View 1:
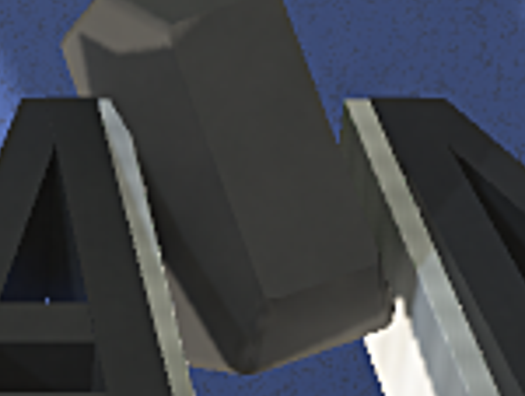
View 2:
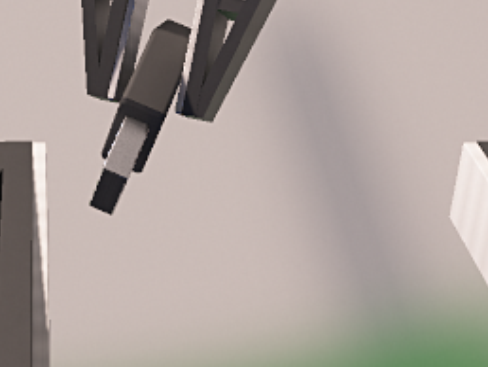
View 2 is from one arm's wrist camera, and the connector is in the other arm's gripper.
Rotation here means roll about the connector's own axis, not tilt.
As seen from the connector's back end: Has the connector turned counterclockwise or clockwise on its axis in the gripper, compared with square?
Counterclockwise
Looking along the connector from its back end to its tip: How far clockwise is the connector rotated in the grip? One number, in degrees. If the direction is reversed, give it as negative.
-18.6
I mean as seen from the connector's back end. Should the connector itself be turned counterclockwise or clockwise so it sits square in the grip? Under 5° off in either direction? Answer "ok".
Clockwise
